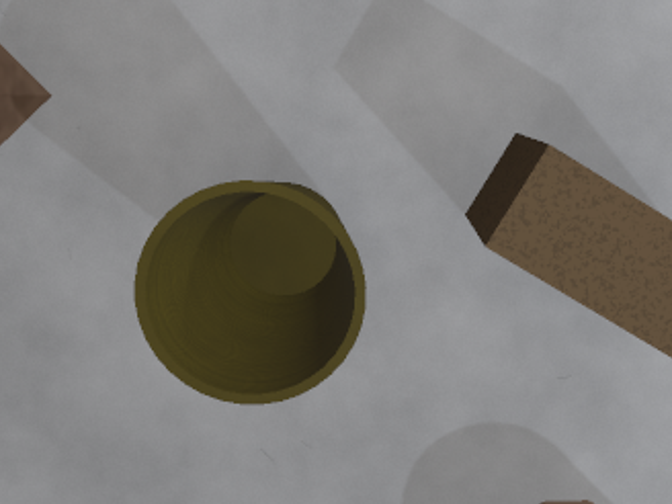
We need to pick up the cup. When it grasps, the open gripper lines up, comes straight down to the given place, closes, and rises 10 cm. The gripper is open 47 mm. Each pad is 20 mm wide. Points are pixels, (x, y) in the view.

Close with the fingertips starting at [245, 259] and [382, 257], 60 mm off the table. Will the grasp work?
Yes.
